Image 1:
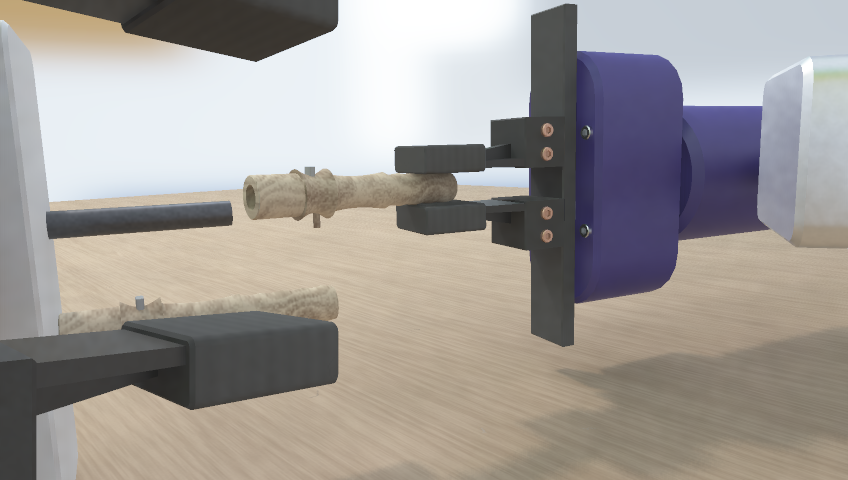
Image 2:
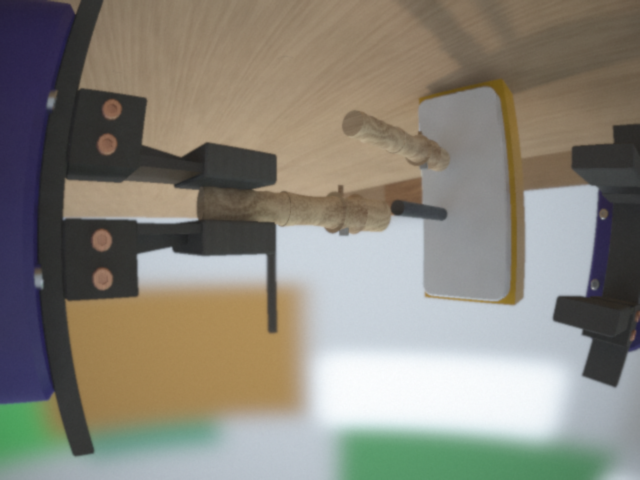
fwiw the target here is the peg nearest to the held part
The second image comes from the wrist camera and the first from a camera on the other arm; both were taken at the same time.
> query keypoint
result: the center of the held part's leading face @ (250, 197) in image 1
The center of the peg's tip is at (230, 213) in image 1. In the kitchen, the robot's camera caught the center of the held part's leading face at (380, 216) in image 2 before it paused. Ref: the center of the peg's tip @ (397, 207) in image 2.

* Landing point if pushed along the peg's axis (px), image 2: (389, 217)
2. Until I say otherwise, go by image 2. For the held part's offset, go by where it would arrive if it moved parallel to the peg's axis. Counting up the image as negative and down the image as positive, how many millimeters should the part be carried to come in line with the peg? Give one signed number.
-4 mm
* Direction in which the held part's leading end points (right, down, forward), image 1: [-0.81, 0.10, -0.58]
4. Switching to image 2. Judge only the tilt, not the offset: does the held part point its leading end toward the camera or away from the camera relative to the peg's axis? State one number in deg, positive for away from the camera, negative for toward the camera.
-10
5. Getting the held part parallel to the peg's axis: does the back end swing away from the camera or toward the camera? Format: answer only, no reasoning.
Toward
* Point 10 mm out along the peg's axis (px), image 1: (267, 210)
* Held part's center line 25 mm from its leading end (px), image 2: (329, 212)
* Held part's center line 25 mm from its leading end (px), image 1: (330, 193)
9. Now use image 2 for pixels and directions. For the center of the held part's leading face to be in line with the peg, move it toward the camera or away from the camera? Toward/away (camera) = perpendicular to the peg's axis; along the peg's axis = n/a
Toward
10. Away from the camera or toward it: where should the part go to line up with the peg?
Toward it
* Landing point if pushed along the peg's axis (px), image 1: (226, 199)
